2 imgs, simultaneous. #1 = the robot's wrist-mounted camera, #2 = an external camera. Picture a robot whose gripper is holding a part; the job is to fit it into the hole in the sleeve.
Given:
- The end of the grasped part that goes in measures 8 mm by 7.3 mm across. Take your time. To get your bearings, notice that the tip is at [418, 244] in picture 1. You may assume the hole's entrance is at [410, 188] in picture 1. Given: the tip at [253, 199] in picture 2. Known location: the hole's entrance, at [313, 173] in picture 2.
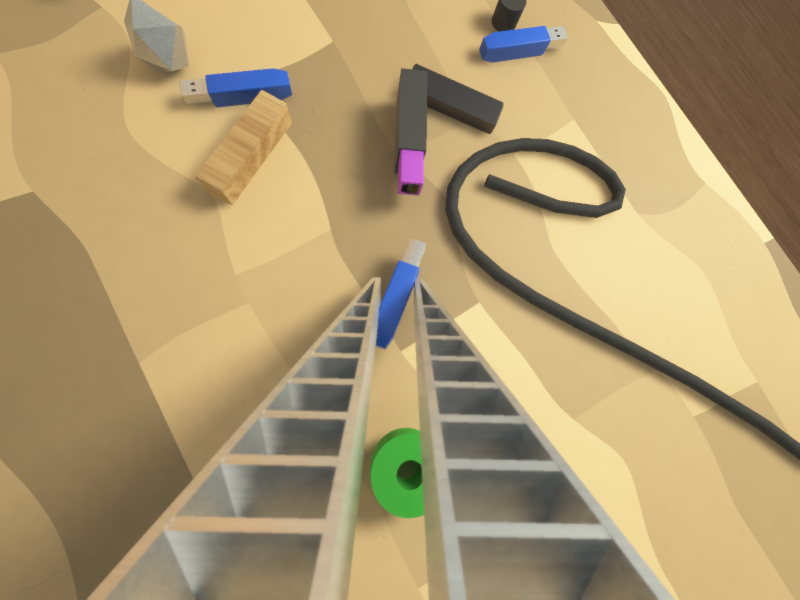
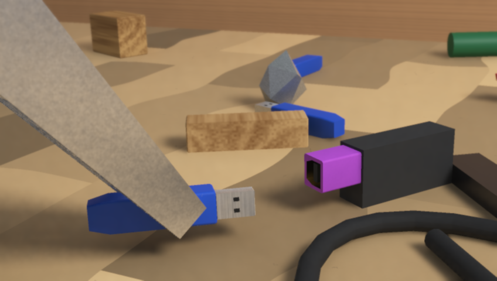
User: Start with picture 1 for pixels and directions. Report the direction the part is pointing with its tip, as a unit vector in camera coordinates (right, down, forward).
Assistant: [0.36, -0.91, 0.22]

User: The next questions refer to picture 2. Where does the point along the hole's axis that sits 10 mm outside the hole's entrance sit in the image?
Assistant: [288, 179]

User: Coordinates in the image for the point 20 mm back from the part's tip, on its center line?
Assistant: [188, 205]

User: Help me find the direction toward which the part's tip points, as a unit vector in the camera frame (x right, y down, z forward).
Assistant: [0.98, -0.08, 0.16]

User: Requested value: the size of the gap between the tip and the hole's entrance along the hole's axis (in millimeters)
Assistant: 26

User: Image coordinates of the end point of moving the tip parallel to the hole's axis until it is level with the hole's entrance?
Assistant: [321, 182]

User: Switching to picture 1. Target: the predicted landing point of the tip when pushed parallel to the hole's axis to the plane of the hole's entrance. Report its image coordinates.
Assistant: [418, 191]

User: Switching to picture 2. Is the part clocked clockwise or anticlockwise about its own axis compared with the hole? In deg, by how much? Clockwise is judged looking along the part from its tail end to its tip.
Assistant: 6 degrees anticlockwise

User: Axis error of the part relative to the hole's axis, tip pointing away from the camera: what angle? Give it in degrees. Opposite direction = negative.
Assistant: -18

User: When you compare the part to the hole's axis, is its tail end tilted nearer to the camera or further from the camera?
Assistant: further

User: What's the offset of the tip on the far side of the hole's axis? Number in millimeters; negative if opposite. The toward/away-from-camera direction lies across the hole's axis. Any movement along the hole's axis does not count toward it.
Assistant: -3

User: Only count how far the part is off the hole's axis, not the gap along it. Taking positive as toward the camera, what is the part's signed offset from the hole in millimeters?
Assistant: +3 mm

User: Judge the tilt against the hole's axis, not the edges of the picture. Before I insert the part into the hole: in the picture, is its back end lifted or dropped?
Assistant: Lifted

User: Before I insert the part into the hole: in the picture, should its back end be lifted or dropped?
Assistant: Dropped

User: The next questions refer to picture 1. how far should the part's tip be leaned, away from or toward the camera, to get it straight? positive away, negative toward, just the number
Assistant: -3°

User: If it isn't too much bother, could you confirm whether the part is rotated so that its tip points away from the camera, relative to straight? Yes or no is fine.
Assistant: Yes
